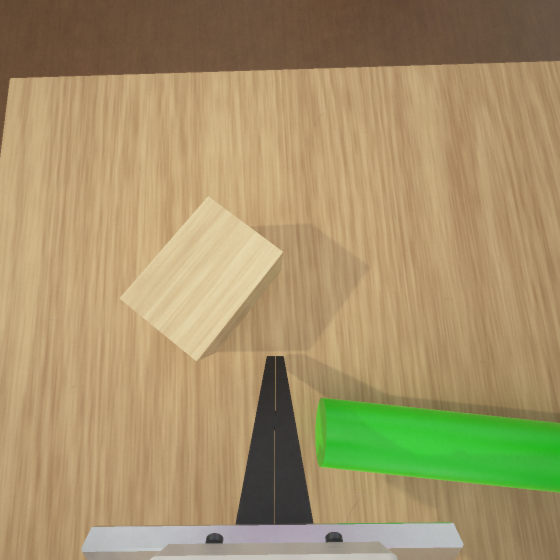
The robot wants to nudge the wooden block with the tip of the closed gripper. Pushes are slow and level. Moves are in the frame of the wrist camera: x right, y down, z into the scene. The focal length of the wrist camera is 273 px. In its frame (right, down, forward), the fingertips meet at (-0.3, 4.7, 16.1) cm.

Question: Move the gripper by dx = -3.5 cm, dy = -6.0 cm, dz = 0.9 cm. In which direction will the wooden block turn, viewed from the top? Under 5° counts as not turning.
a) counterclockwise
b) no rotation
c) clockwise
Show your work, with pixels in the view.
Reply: The push goes from (275, 360) to (219, 259).
In the view, it goes mostly up.
The center of mass is at (213, 282). Projected to the push's height, it's at (219, 286).
The push's line passes right of the center of mass.
Pushing up, right of the center of mass, turns it counterclockwise.
Answer: a
